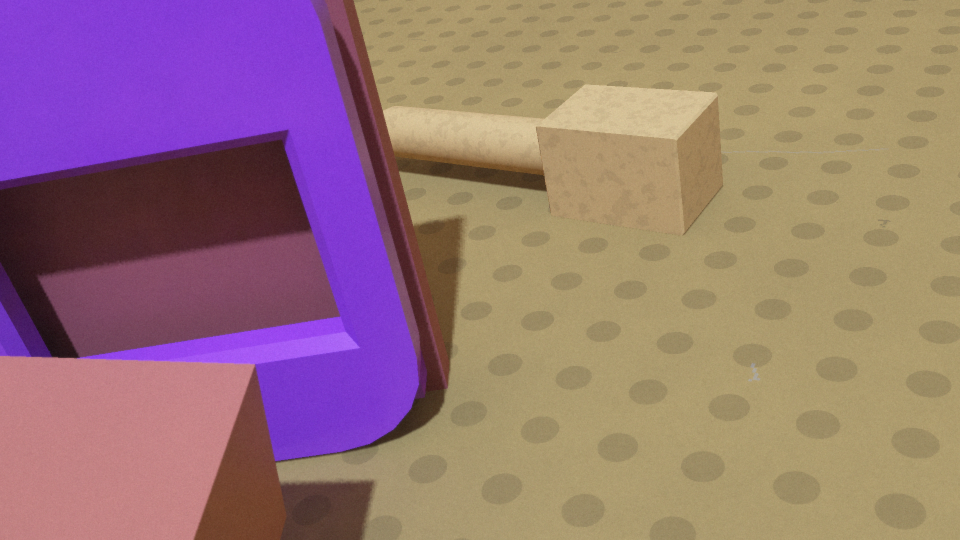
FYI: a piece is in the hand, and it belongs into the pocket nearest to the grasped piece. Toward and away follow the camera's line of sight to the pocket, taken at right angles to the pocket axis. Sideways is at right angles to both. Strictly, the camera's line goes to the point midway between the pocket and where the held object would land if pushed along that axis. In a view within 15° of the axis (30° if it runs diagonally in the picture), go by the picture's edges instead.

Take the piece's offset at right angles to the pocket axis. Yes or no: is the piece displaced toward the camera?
No
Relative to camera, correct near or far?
Near
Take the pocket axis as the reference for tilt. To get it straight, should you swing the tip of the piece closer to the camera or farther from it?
farther
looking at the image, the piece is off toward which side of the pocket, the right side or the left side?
the right side
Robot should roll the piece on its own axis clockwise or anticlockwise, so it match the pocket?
anticlockwise
